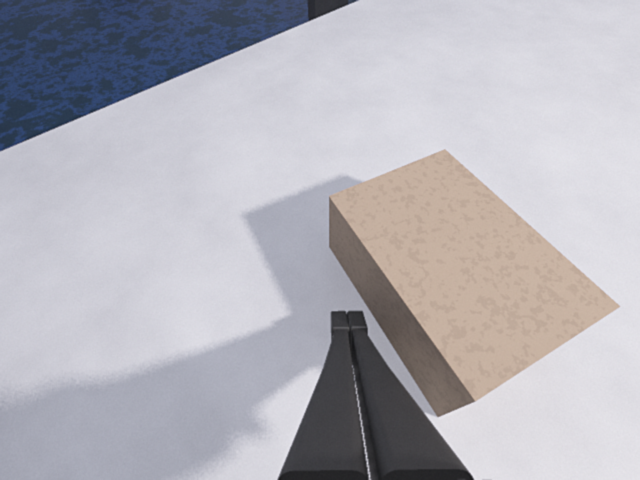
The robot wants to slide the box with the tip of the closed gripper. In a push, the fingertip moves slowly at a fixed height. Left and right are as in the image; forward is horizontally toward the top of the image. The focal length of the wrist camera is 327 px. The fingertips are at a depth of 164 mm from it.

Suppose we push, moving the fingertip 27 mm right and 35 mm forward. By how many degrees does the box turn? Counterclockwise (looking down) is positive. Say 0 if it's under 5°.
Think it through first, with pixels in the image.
The push goes from [346, 327] to [392, 265].
In the image, it goes mostly up.
The center of mass is at [441, 270]. Projected to the push's height, it's at [433, 284].
The push's line passes left of the center of mass.
Pushing up, left of the center of mass, turns it clockwise.
Answer: -19

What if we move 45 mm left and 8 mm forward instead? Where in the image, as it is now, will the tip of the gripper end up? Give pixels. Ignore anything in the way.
[258, 313]
